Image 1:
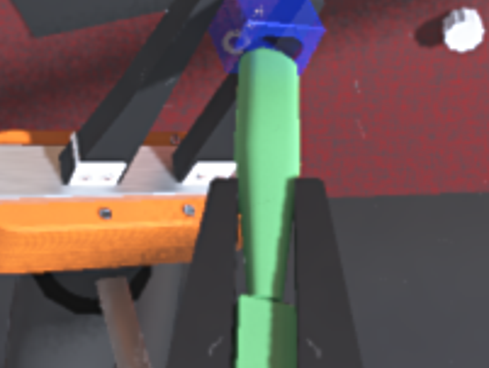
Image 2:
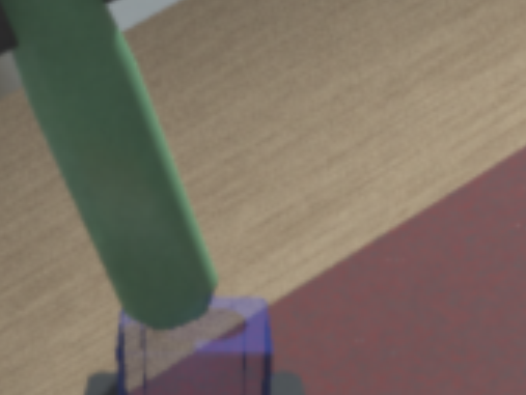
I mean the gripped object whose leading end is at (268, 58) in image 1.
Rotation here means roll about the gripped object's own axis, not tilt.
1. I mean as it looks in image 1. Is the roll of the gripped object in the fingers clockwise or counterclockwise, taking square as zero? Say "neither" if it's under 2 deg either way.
clockwise
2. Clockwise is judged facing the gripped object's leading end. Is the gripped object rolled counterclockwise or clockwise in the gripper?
counterclockwise
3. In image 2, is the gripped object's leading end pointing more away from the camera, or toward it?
away
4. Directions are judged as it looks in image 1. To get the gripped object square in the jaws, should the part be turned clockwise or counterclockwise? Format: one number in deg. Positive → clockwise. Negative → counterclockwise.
-18
